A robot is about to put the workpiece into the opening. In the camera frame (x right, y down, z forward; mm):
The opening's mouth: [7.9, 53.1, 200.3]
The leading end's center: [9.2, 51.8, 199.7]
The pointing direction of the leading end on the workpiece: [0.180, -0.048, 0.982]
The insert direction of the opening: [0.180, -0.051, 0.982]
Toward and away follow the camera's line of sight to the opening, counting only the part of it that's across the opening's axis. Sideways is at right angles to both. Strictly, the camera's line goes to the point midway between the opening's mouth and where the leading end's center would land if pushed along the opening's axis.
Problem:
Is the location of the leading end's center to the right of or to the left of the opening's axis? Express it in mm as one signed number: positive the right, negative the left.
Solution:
0.7
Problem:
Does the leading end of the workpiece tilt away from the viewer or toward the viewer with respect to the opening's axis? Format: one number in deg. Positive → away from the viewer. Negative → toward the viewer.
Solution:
0
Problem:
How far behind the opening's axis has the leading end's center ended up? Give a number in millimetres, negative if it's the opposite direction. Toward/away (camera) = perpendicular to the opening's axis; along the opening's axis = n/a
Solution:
-1.7
